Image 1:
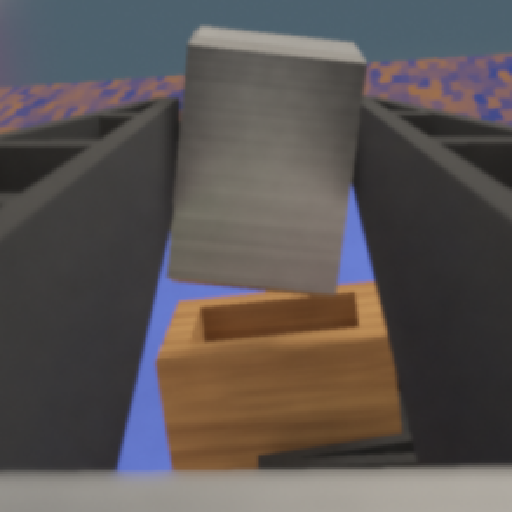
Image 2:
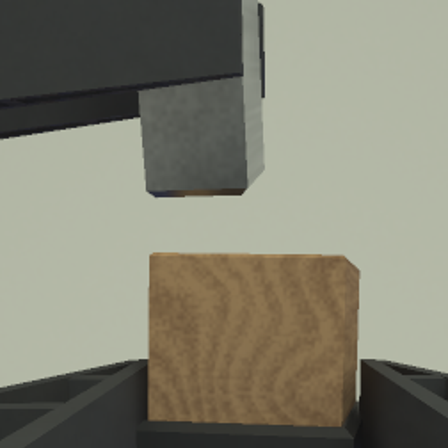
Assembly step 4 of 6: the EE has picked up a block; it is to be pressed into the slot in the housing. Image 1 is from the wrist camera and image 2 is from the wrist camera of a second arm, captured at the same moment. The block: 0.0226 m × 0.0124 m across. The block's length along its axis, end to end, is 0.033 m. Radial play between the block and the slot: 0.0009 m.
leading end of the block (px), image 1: (251,274)
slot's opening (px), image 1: (275,316)
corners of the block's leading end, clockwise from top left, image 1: (180,254), (323,268), (328,297), (173,282)
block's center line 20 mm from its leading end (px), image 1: (267,136)
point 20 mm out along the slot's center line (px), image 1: (258,187)
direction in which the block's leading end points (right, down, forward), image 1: [-0.11, 0.97, 0.23]
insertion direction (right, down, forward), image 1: [0.12, 0.97, 0.19]
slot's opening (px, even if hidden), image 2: (266,261)
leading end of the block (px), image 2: (210,186)
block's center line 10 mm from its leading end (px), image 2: (205,107)
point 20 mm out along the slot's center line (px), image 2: (269,102)
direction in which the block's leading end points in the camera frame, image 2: [0.04, 0.94, 0.33]
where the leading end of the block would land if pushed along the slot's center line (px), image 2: (209,260)
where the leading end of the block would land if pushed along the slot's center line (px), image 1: (260,339)
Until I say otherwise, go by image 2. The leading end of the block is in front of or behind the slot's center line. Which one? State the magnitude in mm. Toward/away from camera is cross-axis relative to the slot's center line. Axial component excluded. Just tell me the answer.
3.1 mm behind
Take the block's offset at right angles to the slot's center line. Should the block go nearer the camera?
Yes
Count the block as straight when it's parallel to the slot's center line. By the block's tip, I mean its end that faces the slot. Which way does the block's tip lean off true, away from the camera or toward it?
Away
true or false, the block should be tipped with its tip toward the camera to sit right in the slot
true
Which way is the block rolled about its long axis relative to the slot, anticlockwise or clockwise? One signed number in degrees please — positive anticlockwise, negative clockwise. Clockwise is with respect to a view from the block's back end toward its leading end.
3
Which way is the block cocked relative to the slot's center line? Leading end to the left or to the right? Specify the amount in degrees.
4 deg right
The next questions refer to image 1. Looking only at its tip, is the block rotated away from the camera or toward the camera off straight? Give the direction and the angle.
Away from the camera, 3°
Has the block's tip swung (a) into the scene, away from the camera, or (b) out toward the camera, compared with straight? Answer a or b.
a
